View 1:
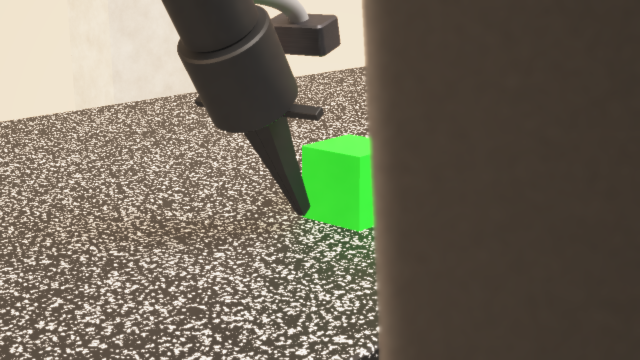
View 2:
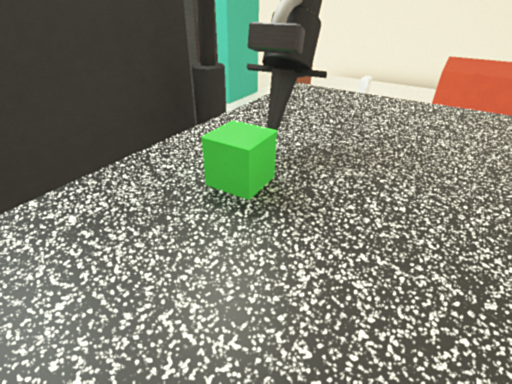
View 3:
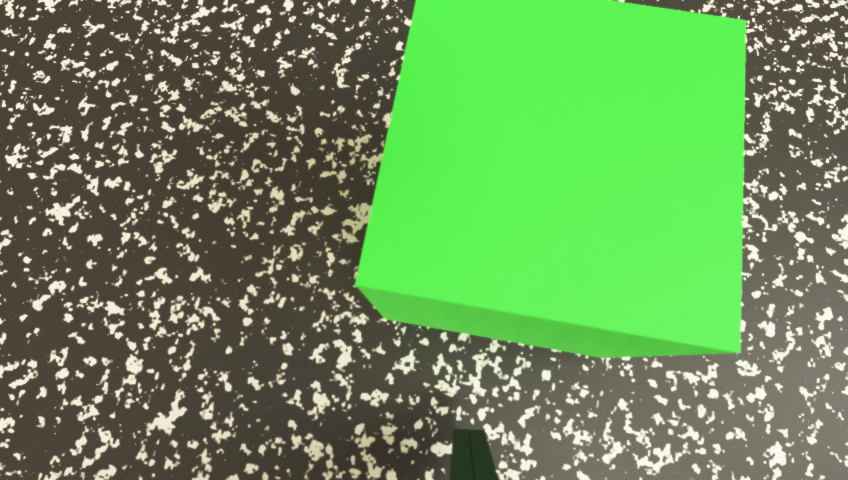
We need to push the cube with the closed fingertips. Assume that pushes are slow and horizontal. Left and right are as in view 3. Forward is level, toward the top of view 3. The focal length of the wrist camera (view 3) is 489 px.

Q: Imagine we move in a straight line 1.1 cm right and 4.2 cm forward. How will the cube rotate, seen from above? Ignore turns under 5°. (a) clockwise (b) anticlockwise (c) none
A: c

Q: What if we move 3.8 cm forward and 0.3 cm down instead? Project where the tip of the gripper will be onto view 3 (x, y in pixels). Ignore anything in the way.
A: [462, 275]
